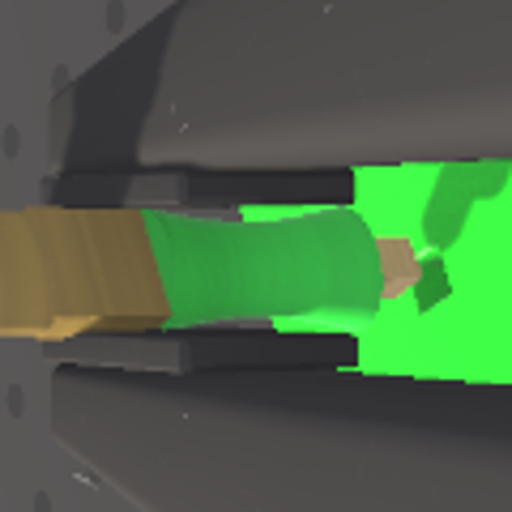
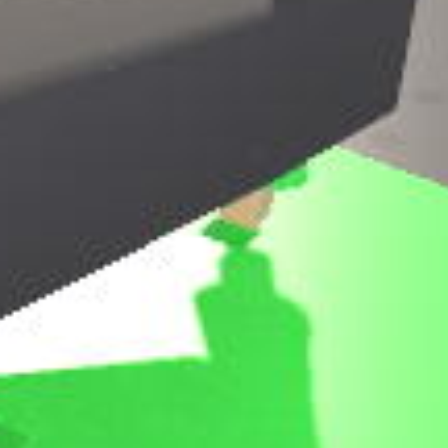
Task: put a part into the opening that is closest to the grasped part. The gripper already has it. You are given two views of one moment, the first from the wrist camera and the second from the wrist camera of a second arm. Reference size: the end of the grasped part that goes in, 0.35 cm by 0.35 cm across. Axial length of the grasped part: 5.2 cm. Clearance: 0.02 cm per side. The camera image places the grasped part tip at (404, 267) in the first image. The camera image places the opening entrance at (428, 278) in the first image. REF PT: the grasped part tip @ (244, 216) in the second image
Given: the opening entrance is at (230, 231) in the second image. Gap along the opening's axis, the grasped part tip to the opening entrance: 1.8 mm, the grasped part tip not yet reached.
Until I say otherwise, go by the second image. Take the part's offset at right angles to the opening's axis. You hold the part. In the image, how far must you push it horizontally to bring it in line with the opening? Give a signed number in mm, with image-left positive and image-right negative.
+0.9 mm
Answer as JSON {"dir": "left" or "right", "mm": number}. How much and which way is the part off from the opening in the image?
{"dir": "right", "mm": 0.9}
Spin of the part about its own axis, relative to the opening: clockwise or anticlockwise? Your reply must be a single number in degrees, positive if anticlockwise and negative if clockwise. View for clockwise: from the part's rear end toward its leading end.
3
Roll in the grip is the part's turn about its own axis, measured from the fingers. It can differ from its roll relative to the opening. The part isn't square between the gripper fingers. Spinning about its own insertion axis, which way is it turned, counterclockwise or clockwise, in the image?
counterclockwise
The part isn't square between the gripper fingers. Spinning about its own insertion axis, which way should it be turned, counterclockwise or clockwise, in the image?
clockwise
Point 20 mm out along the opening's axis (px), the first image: (196, 282)
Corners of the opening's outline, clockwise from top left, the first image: (406, 266), (436, 244), (451, 291), (420, 313)
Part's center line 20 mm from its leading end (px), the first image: (171, 270)
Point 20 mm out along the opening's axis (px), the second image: (268, 14)
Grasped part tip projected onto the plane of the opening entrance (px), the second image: (240, 236)
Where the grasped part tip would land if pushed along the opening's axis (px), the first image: (424, 266)
